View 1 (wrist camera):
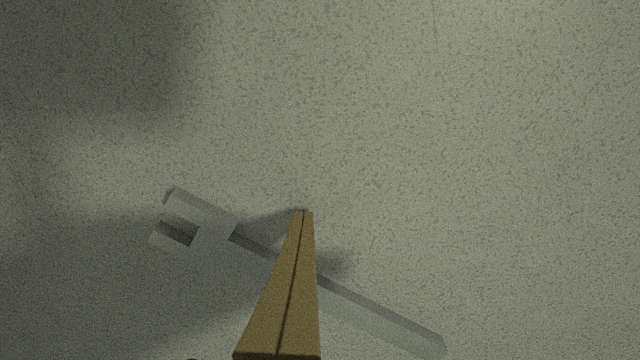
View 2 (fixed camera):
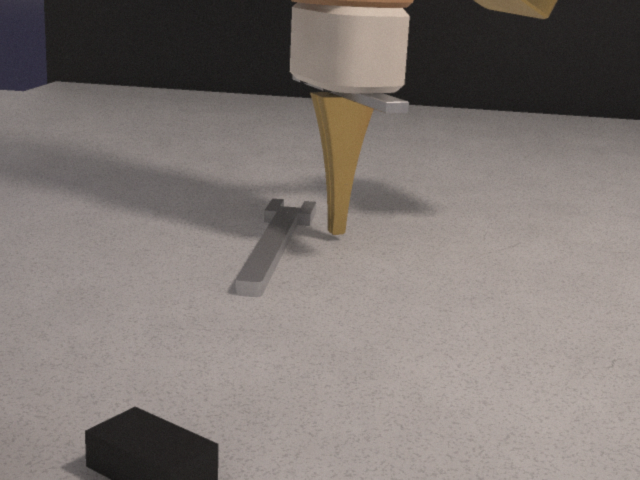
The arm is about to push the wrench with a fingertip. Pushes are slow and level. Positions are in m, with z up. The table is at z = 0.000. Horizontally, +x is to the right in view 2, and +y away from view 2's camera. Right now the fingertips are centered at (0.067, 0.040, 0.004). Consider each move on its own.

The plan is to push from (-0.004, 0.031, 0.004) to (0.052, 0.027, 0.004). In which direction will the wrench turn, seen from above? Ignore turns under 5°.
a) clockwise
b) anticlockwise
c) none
a

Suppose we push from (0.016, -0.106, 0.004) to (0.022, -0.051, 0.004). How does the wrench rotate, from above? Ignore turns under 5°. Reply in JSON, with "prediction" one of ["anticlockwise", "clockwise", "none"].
{"prediction": "none"}

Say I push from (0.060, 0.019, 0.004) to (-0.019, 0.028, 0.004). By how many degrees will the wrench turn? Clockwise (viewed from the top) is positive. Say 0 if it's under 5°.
34

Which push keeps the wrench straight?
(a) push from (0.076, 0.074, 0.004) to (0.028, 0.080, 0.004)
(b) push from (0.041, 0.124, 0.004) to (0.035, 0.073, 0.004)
(b)

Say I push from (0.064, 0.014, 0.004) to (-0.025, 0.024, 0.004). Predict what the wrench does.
It slides, and turns clockwise by about 45° (seen from above).

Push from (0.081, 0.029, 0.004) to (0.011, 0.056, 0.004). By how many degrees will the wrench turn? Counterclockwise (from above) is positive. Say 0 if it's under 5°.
22

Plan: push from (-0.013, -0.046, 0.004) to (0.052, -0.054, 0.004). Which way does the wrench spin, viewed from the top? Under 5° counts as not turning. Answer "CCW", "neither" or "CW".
CCW

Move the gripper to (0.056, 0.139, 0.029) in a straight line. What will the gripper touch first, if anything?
Nothing

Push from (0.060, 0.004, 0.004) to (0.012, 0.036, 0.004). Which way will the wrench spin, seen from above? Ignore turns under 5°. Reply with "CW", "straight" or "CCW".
CW

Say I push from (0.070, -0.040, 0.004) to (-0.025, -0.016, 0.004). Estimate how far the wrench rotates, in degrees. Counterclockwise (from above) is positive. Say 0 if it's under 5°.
-35

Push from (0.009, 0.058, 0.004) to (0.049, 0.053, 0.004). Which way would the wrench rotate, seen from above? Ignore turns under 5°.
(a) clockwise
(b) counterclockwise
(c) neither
a

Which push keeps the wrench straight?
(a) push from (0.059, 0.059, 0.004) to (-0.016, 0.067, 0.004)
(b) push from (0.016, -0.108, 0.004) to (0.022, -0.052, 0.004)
(b)
